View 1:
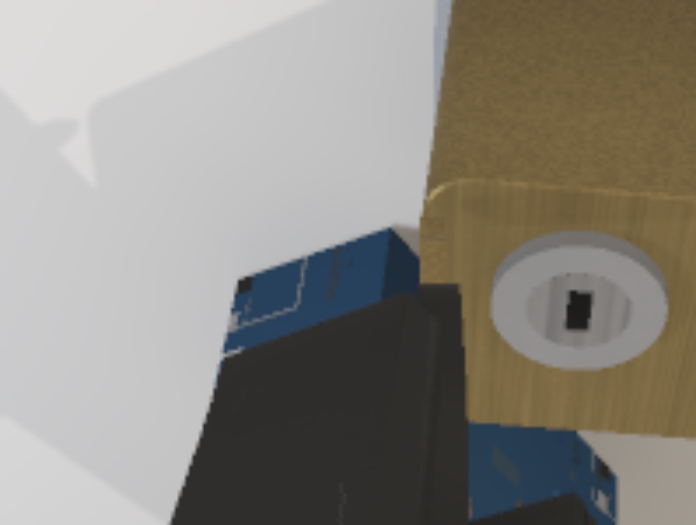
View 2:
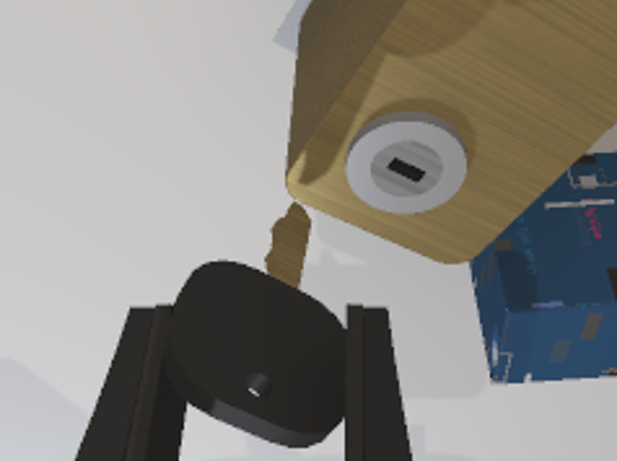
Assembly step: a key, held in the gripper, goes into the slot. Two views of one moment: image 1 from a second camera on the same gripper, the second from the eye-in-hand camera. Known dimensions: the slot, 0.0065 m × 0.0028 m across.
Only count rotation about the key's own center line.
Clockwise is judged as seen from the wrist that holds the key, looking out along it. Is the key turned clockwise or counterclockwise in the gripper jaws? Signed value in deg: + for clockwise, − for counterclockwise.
+31
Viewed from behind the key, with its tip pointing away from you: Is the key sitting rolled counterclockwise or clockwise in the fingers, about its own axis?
Clockwise
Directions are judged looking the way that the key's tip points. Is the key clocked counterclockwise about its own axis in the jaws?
No
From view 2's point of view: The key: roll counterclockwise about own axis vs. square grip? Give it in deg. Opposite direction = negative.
-31
